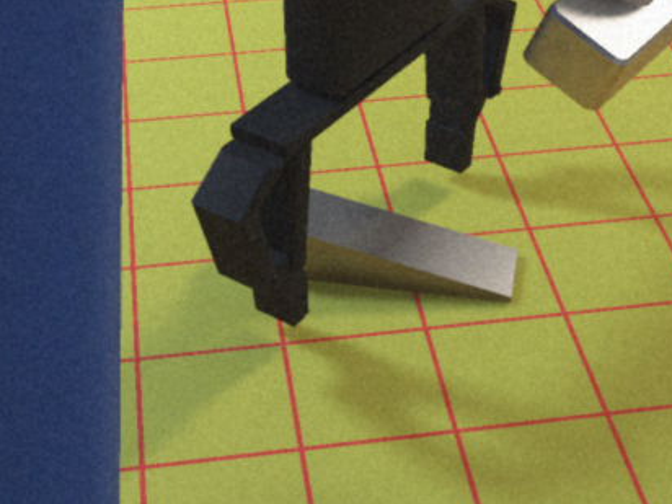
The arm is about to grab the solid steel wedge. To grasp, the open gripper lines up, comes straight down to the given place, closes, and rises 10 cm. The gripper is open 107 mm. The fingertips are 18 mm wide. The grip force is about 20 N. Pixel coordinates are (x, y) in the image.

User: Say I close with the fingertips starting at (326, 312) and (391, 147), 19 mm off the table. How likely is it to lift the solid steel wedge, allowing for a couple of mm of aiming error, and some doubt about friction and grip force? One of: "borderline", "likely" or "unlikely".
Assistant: borderline
